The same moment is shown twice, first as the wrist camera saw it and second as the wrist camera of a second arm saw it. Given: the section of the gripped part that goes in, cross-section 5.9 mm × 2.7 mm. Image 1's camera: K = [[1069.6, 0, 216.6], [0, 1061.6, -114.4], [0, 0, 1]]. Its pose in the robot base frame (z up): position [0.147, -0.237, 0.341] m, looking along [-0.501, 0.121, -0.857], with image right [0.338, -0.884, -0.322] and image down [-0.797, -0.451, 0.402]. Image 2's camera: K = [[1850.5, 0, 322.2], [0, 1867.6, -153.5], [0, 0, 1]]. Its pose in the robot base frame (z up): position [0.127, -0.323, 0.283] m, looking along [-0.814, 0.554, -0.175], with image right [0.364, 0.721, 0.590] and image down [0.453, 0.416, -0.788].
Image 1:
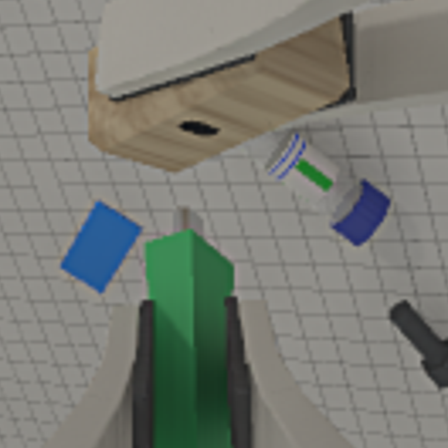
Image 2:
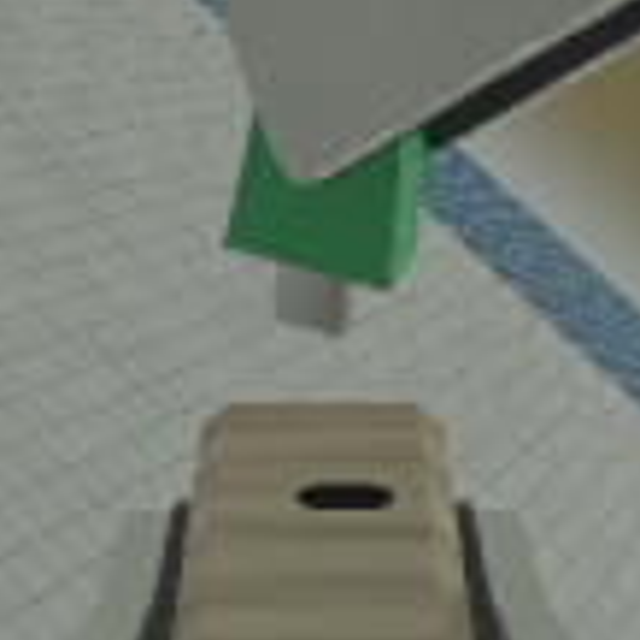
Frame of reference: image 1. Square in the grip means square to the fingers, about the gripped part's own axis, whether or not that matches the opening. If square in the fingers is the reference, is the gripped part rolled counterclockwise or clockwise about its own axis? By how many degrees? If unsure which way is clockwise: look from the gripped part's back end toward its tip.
28° counterclockwise
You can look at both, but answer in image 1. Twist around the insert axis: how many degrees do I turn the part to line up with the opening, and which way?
18°, counterclockwise
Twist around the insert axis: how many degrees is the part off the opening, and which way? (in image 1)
18°, clockwise
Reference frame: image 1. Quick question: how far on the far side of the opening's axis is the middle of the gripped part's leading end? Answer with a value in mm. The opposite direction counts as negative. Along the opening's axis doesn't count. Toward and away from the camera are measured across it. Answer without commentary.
+5.6
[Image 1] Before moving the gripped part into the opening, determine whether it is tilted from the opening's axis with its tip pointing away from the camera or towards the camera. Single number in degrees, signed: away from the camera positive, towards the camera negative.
+9
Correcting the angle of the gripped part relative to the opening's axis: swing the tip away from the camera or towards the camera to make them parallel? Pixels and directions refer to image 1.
towards
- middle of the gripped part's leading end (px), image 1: (188, 215)
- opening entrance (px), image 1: (199, 128)
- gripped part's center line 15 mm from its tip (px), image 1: (191, 322)
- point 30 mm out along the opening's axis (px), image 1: (214, 352)
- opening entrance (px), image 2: (344, 496)
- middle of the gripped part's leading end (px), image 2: (310, 320)
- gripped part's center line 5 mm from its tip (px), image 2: (319, 256)
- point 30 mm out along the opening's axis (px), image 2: (345, 75)
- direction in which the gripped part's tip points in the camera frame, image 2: [-0.13, 0.96, 0.24]
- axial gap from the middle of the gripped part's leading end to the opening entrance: 10.5 mm
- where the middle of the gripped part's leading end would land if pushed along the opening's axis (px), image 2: (310, 458)
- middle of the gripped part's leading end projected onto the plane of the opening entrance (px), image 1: (184, 145)
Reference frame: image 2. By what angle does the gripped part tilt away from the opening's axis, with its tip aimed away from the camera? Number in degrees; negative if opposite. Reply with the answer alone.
+5
